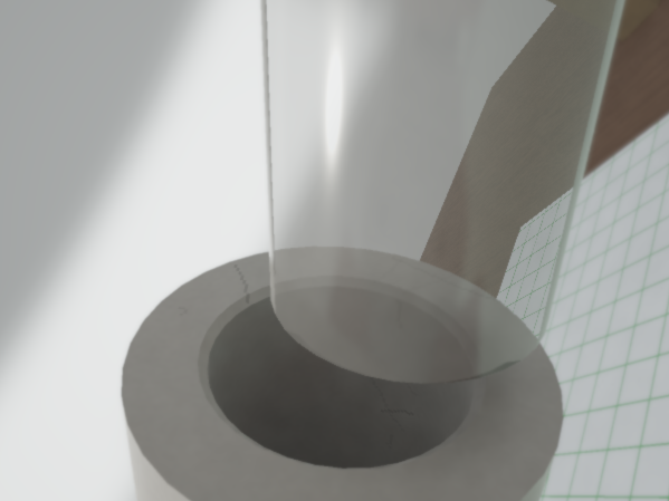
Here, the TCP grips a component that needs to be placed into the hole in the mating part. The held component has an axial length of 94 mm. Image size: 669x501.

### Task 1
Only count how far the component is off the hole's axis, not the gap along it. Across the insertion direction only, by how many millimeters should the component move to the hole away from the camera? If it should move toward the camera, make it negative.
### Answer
-1.2 mm

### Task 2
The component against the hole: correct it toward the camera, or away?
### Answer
toward the camera

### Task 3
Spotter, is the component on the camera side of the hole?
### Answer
No

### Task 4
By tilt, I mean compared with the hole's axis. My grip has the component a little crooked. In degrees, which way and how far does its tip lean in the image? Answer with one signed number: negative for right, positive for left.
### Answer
-2°

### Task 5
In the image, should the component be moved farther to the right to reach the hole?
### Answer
No

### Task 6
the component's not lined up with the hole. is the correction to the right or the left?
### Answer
to the left

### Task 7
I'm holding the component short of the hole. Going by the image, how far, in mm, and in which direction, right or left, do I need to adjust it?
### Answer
5.1 mm, left
